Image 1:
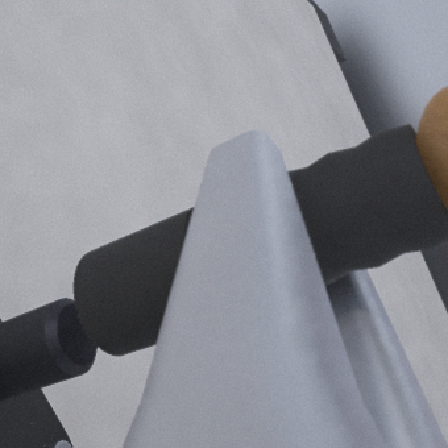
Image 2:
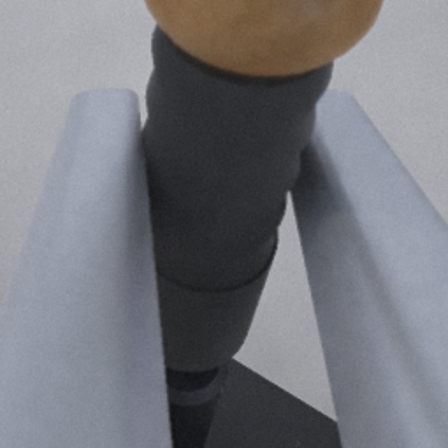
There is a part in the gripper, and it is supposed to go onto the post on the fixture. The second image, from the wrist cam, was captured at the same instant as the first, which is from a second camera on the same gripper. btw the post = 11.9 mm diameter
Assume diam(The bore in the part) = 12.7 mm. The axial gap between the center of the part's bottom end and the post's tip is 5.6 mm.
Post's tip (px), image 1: (78, 333)
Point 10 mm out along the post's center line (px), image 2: (192, 319)
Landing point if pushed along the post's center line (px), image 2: (180, 328)
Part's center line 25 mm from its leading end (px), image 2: (208, 197)
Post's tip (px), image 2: (183, 354)
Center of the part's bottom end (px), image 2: (184, 308)
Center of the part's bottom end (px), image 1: (107, 301)
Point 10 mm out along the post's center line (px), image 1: (129, 315)

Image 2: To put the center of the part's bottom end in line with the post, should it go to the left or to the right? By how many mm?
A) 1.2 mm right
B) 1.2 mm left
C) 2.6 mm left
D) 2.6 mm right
A

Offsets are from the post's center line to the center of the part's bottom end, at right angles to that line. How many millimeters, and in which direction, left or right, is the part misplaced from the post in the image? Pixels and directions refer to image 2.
1.2 mm, left
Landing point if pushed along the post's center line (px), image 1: (80, 312)

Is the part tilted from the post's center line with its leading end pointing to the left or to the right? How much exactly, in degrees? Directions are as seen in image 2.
0°
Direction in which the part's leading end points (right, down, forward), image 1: [-0.82, 0.41, 0.40]
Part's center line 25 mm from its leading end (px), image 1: (247, 248)

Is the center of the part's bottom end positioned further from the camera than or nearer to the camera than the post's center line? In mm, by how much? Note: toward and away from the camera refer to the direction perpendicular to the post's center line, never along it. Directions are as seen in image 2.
Further, 3.4 mm

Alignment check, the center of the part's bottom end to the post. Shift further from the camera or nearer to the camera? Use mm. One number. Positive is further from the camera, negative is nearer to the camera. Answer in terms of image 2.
-3.4

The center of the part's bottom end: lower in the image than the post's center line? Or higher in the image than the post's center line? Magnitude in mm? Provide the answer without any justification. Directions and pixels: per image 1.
Higher, 2.9 mm

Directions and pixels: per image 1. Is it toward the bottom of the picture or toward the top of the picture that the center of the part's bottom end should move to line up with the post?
Down

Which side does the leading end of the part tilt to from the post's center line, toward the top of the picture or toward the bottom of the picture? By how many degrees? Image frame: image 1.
0°
